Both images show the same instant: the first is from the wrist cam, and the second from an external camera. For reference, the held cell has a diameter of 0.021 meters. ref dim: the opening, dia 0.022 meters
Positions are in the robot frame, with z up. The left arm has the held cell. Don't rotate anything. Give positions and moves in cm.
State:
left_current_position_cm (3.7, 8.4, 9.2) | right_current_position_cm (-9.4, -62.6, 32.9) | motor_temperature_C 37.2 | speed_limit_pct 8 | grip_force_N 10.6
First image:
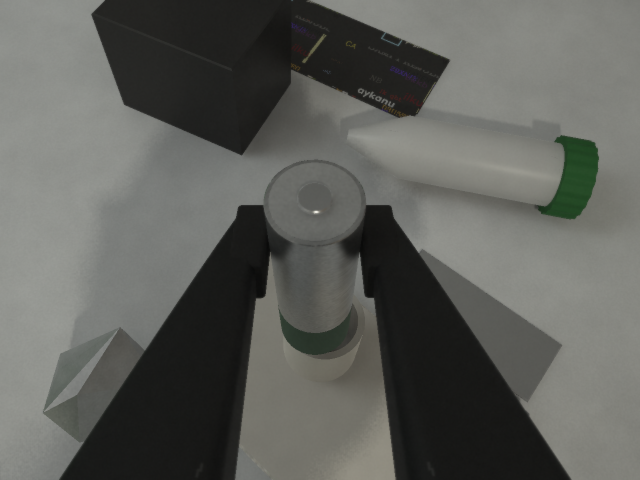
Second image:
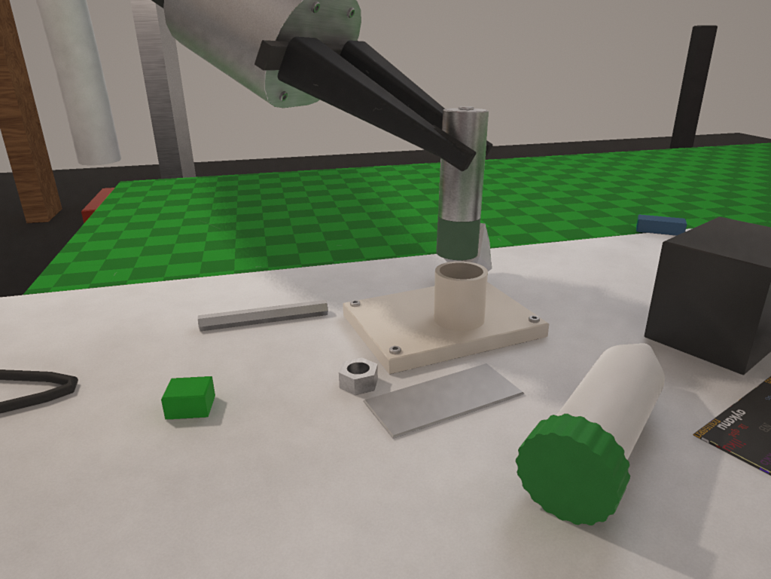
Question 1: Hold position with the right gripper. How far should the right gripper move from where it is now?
(0.0, 0.0, 0.0)
